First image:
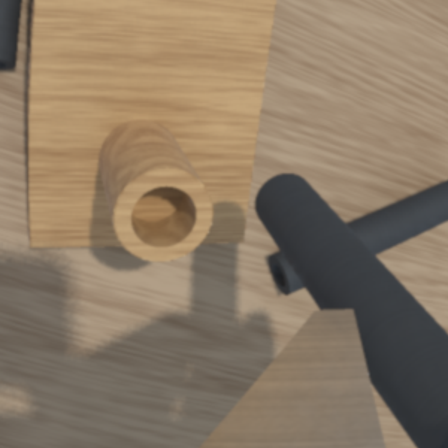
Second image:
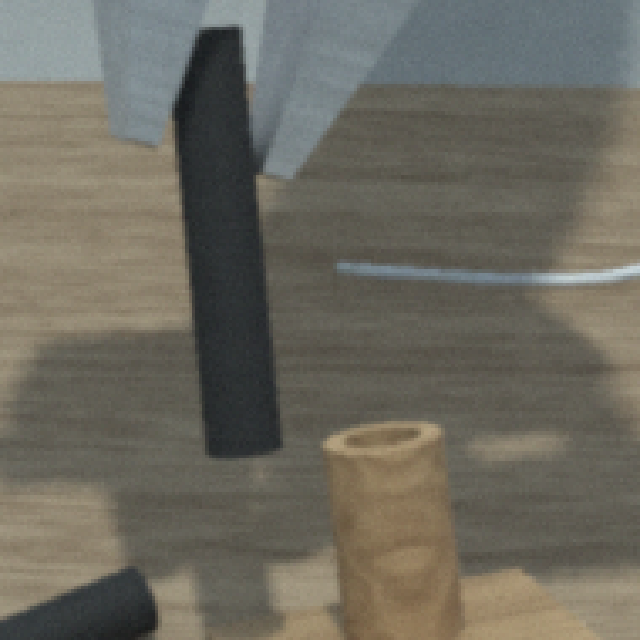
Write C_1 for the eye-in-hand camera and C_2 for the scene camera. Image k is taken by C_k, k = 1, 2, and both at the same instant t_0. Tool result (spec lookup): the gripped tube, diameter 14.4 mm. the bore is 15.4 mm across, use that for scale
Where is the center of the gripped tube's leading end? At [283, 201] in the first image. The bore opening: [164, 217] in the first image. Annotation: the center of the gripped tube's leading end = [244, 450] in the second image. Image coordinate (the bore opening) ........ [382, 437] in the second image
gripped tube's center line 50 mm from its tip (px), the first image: [380, 323]
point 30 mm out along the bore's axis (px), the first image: [194, 285]
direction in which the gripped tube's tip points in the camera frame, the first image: [-0.37, -0.37, 0.85]
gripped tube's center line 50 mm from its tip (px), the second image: [218, 187]
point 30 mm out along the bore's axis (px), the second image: [364, 285]
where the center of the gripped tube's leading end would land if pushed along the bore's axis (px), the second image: [246, 466]
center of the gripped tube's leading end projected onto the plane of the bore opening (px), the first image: [279, 196]
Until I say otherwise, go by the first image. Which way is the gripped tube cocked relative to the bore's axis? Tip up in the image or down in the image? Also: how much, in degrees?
up, 1°
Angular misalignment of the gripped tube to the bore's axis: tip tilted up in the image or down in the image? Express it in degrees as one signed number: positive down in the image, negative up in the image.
-1
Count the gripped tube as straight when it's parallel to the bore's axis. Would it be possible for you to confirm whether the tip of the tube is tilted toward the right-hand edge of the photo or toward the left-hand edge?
It is tilted toward the right-hand edge.
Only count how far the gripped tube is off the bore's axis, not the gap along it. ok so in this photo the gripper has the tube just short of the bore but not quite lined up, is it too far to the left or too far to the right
too far to the right
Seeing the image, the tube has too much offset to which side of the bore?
The right
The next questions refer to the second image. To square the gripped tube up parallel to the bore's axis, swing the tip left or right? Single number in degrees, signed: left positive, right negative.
-1
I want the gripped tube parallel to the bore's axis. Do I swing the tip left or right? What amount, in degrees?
right, 1°
